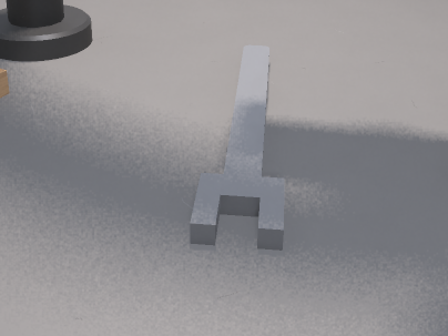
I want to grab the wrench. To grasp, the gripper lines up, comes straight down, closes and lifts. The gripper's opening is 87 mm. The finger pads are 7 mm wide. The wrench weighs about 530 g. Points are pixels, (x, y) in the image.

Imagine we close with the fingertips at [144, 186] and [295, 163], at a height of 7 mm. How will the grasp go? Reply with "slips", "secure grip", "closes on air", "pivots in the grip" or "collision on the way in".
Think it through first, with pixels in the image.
Way in: clear.
The fingers overlap it by 5 mm from their tips.
Width at the pads: 39 mm
Once gripped, the pads press on it about 25° from head-on.
Weight: about 530 g
Center of mass: [248, 130], 55 mm horizontally from the middle of where it's gripped
That's more twist than the pads can resist.
Answer: pivots in the grip
